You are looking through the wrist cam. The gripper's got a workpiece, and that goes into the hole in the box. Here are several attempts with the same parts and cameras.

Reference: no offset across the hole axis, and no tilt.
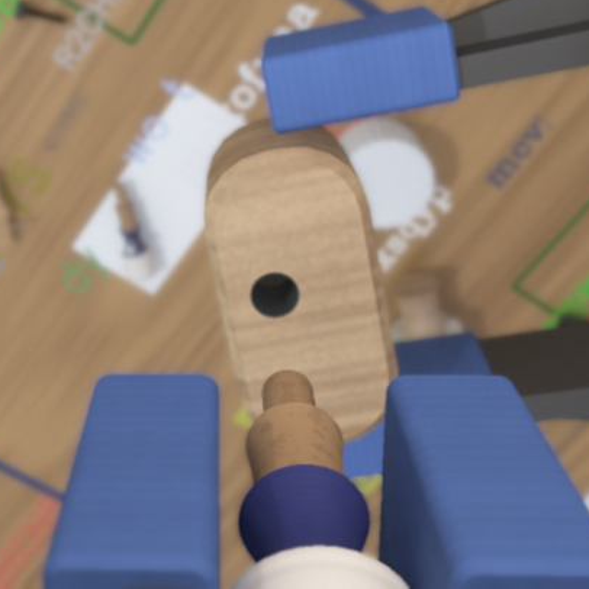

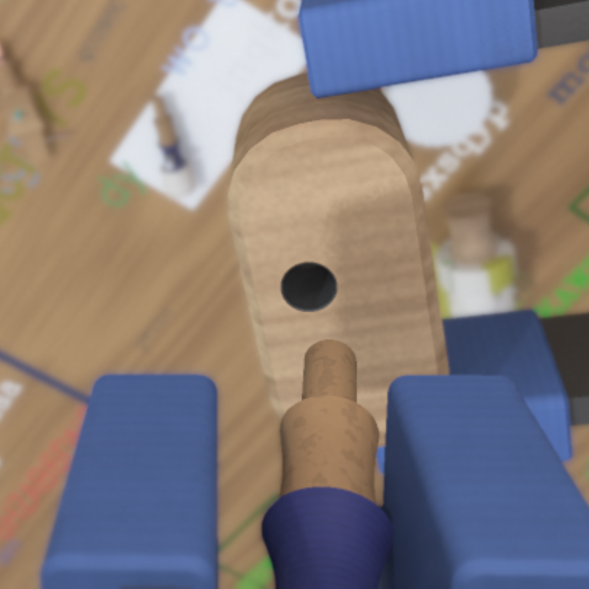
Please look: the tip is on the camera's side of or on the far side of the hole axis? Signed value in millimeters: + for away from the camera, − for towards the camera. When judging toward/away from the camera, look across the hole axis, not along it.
1.5
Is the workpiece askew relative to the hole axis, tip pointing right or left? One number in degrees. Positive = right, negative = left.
3.9
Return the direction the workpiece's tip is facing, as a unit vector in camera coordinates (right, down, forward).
[0.14, -0.49, 0.86]

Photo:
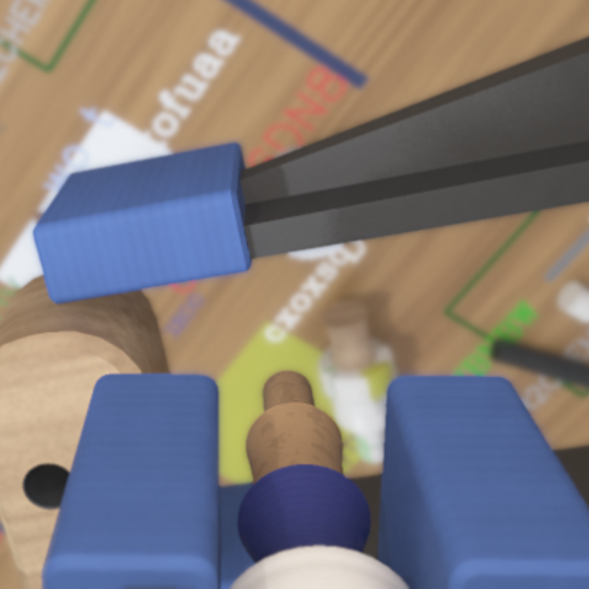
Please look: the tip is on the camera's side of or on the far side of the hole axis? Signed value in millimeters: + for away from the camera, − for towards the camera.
-16.5
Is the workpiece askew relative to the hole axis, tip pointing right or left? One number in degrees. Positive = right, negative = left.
1.5
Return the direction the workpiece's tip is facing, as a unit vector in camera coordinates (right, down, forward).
[0.04, -0.28, 0.96]

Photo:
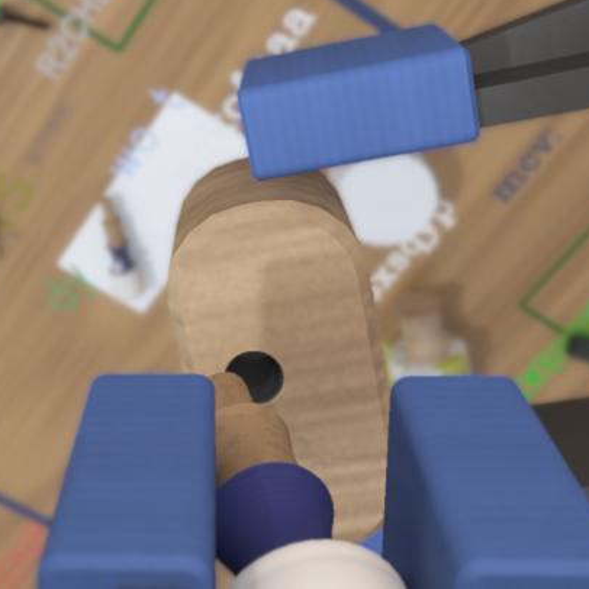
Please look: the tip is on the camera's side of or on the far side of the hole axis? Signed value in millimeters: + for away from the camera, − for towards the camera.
0.0
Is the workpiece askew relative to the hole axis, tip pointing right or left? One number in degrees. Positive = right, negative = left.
-10.2
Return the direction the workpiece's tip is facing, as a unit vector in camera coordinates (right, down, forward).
[-0.14, -0.27, 0.95]

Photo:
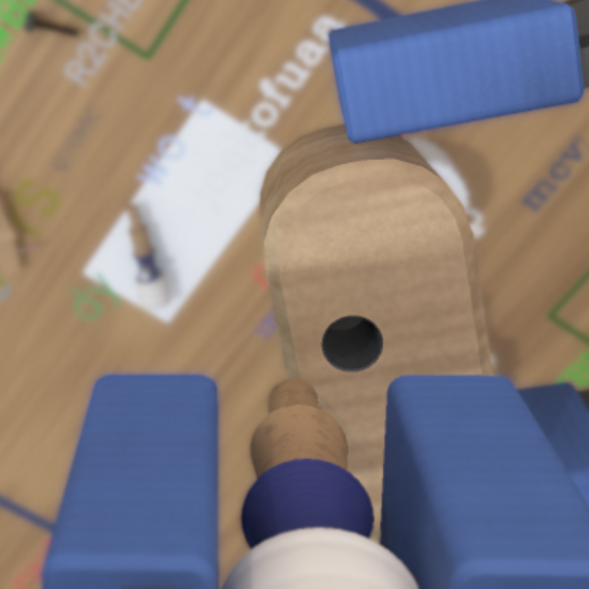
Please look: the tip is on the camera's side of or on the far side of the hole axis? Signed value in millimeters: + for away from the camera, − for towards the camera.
3.4
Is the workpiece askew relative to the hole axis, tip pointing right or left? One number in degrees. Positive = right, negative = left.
0.1
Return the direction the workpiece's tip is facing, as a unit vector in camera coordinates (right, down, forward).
[0.05, -0.22, 0.97]

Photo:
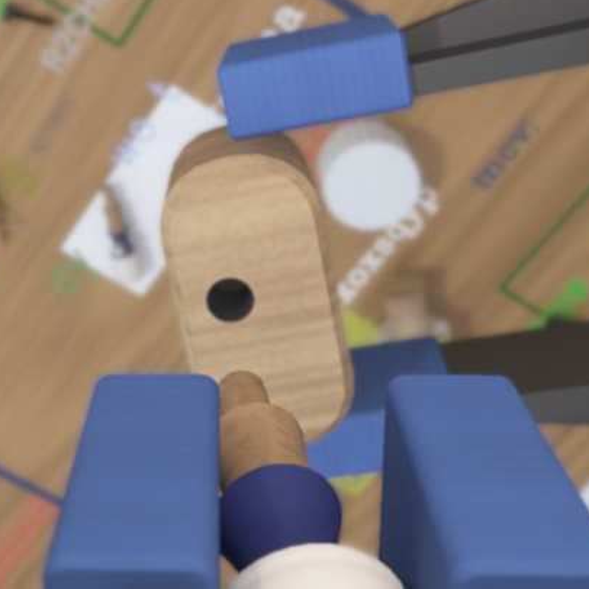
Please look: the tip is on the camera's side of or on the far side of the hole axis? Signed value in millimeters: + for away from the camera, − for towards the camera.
-0.9
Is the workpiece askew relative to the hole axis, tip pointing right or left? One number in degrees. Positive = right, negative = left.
-7.1
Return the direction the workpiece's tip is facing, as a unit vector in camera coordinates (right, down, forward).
[-0.09, -0.28, 0.96]

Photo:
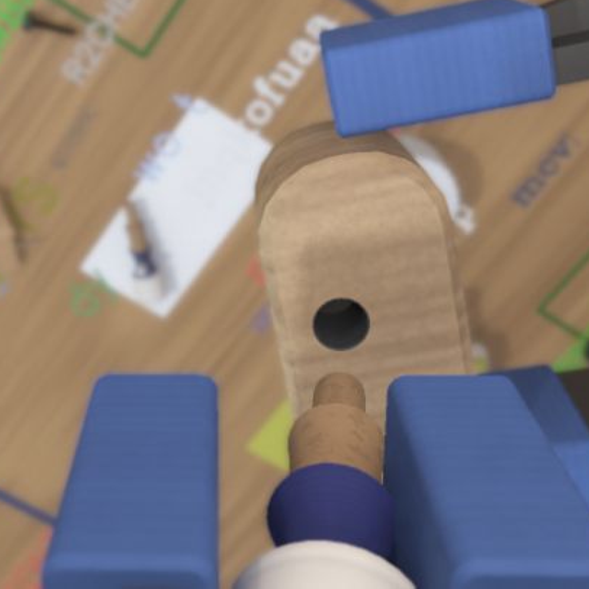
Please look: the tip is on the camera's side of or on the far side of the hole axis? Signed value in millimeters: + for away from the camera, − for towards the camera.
2.8
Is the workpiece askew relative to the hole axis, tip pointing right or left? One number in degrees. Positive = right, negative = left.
7.8
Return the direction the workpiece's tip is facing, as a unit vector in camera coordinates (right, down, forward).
[0.17, -0.27, 0.95]

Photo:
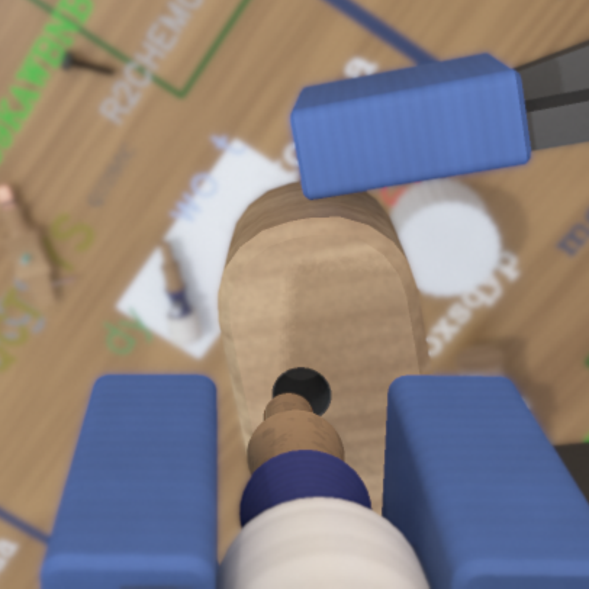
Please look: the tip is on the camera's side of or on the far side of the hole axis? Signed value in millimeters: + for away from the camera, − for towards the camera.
0.7
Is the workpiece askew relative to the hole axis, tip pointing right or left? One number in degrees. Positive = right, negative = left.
-3.7
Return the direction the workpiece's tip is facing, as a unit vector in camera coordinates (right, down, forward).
[0.04, -0.12, 0.99]
